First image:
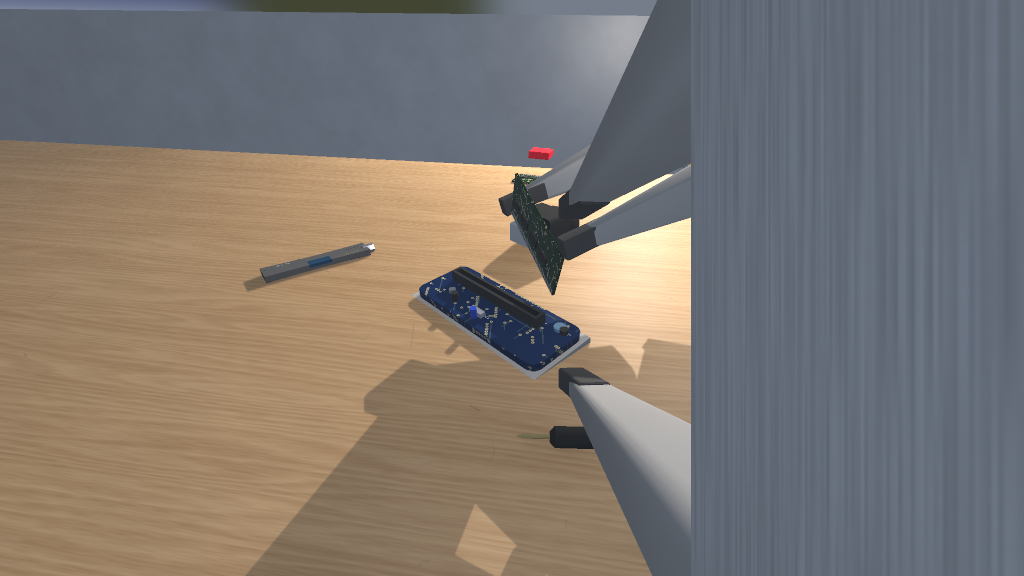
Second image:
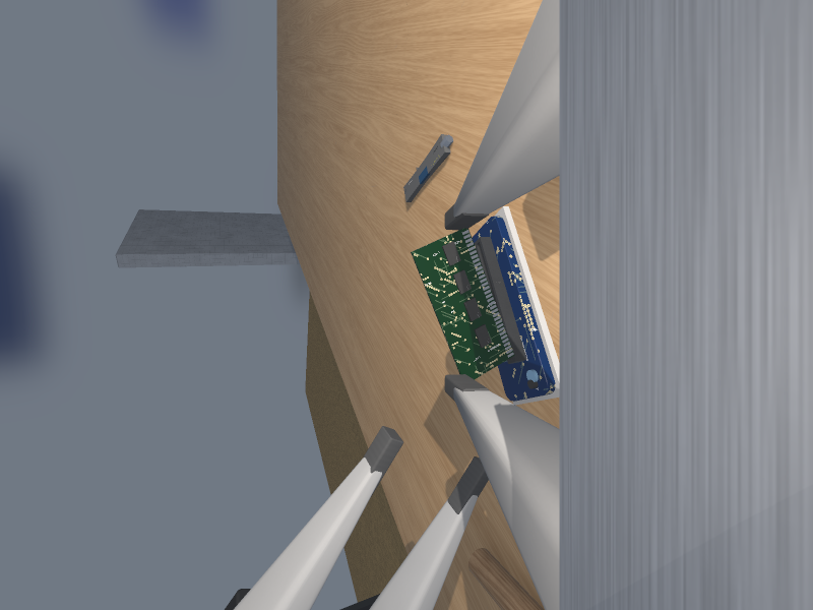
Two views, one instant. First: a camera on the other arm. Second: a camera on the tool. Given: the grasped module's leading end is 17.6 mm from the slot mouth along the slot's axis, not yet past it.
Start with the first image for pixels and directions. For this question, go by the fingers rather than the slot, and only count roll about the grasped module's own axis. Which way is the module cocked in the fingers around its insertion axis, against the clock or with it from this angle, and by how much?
With the clock, 4.0°
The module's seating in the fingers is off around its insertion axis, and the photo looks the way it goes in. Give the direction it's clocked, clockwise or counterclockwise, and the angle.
clockwise, 4.0°
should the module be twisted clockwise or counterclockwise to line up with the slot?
counterclockwise
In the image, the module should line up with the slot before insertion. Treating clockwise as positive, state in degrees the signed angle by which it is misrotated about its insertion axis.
+24.0°
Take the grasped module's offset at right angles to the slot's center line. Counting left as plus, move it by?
22.3 mm
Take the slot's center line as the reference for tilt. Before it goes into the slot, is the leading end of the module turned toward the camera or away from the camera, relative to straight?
away
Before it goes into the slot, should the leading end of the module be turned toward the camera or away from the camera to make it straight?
toward
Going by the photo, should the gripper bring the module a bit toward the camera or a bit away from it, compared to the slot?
A bit toward the camera, 13.2 mm.
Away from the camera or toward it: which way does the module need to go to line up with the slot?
toward
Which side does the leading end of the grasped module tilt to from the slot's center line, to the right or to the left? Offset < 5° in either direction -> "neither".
left
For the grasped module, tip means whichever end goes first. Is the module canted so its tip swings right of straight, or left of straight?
Left
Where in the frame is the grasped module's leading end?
(531, 251)
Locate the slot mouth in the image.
(494, 290)
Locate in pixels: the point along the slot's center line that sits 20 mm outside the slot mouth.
(492, 260)
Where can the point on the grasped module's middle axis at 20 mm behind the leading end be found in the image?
(535, 226)
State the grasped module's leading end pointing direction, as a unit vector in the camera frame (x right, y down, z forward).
[-0.08, 0.60, 0.80]
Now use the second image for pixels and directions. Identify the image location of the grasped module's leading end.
(491, 293)
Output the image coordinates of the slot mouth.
(493, 298)
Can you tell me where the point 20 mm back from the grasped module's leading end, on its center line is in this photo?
(457, 311)
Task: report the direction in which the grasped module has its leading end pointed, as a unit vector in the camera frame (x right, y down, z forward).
[0.86, -0.42, 0.29]
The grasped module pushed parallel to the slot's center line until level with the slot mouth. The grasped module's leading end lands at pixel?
(522, 290)
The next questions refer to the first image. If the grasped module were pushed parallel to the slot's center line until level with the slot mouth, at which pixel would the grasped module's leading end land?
(531, 276)
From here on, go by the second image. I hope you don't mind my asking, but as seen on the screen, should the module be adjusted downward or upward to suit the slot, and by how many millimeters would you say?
Downward, 2.7 mm
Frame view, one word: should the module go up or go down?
down
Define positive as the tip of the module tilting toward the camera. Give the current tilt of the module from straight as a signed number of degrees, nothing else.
1.6
